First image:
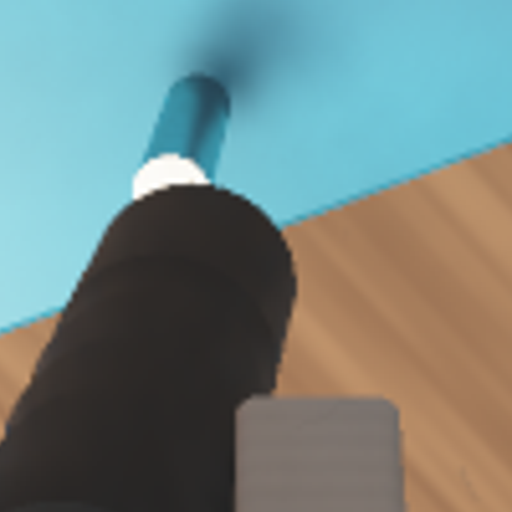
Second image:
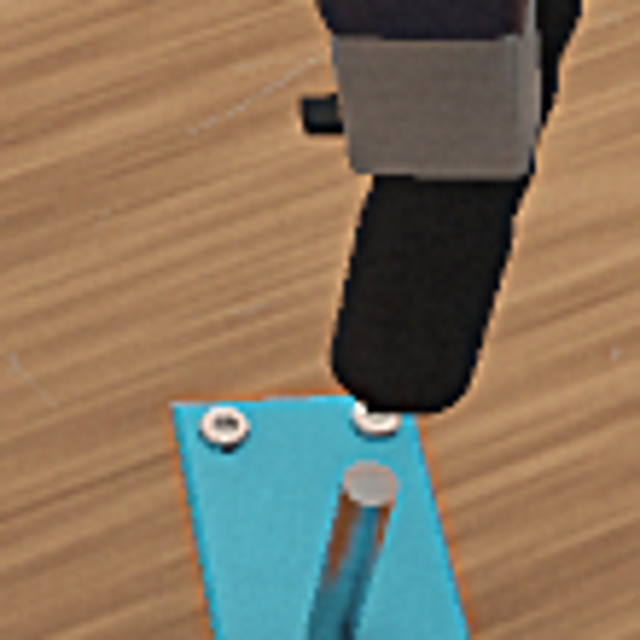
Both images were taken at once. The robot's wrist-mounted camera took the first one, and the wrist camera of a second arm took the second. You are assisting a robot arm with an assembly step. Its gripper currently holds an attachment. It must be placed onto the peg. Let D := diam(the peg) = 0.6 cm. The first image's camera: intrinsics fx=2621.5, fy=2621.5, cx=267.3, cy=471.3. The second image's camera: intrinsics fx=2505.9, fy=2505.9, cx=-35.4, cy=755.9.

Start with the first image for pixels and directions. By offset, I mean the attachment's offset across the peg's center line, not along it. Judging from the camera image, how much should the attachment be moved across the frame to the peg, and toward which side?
3.4 mm toward the left
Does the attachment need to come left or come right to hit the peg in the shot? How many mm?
Left, 3.4 mm
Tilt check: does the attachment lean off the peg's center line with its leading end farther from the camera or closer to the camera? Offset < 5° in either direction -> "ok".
ok
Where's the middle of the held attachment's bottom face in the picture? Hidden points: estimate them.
(194, 281)
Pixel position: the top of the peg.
(171, 193)
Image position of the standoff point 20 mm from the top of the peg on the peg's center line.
(148, 266)
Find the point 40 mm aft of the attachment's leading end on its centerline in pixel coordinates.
(116, 491)
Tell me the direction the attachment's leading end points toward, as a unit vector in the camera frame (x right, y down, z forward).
[0.08, -0.36, 0.93]
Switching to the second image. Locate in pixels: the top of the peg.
(370, 483)
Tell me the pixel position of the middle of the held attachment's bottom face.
(400, 364)
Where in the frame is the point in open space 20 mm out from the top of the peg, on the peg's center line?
(402, 360)
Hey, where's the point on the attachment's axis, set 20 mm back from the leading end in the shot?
(439, 215)
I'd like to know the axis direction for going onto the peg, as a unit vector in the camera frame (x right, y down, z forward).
[-0.03, 0.53, 0.85]
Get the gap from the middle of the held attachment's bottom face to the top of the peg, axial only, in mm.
23.3 mm
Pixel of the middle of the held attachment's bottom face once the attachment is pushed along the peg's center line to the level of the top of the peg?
(363, 508)
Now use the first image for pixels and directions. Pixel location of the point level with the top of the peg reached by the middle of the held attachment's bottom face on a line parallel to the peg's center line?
(215, 195)
